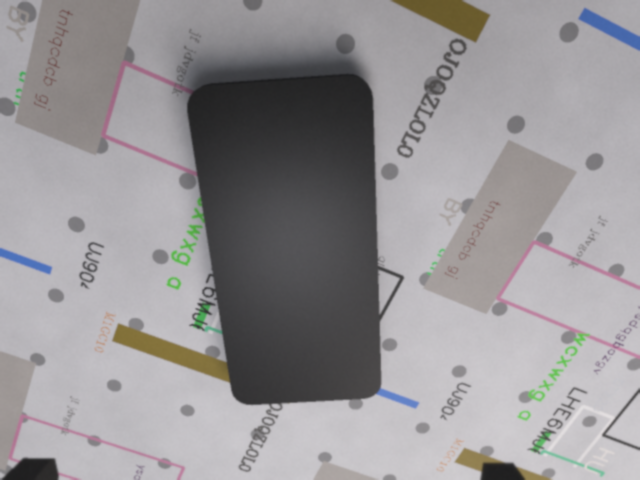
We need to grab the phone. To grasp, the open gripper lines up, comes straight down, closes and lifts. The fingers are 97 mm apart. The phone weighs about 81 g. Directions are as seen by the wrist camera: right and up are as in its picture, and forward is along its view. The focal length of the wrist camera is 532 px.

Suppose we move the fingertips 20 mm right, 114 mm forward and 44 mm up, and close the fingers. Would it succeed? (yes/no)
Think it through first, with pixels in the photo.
Open fingertips: [229, 258] and [447, 261]
Their height above the table: 6 mm
Way in: a finger hits the phone at [216, 266].
Answer: no

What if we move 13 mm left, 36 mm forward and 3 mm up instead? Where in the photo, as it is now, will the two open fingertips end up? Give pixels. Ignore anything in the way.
[72, 406] and [399, 409]

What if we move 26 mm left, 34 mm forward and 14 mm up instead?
[24, 370] and [357, 374]
